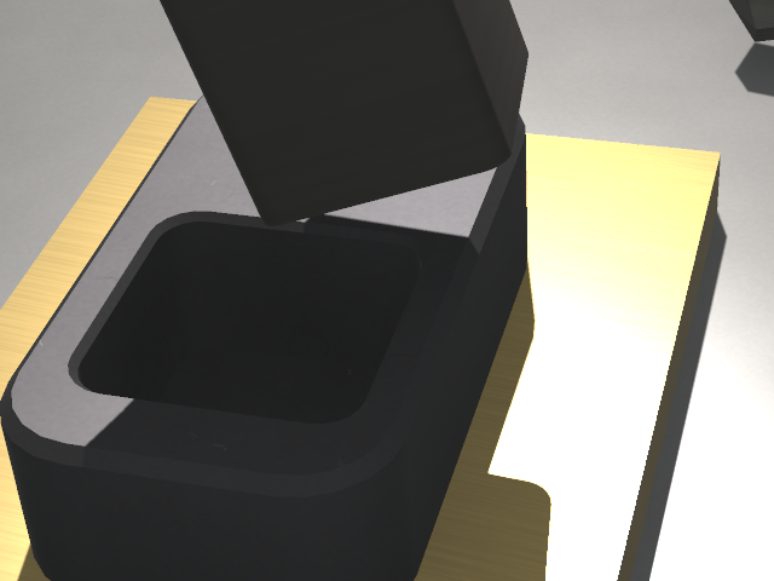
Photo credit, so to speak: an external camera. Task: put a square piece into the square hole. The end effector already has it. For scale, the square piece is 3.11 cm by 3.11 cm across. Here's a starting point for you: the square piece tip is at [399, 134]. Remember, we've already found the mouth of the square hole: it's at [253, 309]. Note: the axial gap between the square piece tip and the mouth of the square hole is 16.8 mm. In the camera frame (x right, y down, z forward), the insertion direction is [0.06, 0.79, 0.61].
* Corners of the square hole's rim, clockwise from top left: [170, 211], [430, 241], [351, 423], [62, 382]
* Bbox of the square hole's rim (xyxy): [62, 211, 430, 423]
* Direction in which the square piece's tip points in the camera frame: [0.35, 0.81, 0.47]
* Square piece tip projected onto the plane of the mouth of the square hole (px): [406, 246]
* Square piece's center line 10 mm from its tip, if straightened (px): [394, 62]
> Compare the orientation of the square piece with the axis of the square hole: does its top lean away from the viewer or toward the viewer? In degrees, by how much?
8.3 deg away
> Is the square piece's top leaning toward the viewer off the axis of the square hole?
No
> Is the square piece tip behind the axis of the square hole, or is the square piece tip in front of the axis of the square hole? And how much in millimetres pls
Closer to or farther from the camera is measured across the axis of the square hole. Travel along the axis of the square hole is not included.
9.8 mm behind
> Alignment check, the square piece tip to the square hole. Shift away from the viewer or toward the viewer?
Toward
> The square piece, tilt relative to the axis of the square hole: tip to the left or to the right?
Right
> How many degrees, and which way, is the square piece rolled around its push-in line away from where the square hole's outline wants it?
8.6° counterclockwise.
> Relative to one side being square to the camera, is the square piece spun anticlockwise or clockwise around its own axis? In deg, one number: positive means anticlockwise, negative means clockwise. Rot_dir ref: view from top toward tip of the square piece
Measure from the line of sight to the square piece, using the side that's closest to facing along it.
-17.7
